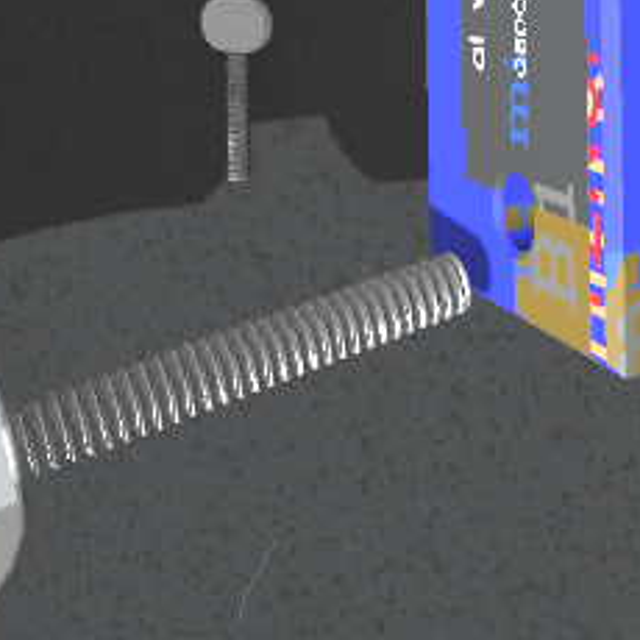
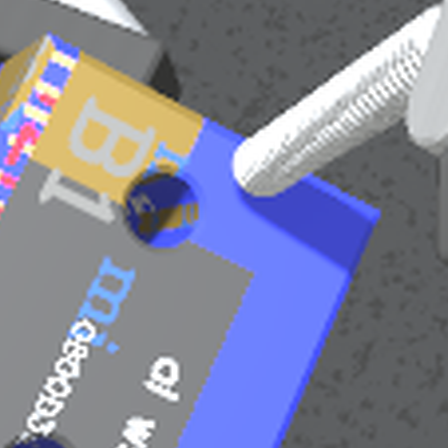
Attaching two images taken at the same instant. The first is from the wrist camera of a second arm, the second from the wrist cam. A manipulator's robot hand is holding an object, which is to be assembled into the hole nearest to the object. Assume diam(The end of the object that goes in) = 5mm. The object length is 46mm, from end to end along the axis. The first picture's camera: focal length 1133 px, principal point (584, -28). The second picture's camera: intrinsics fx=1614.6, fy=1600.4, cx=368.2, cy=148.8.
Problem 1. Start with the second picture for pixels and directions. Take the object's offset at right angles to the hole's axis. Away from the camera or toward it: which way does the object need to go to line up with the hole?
toward
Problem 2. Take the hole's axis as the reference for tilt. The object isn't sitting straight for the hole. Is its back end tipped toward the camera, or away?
Away
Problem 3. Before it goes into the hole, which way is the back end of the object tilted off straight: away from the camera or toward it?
The back end is tilted 3° away from the camera.
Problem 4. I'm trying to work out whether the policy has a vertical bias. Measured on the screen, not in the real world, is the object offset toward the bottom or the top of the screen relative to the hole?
Top
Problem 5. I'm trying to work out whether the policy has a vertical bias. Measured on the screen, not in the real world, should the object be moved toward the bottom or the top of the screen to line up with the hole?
Bottom
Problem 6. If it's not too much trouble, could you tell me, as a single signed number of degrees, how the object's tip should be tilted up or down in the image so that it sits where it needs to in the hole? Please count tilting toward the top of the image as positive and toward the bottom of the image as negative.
+9°
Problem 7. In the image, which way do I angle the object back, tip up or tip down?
Tip up
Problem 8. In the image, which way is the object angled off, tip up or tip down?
Tip down
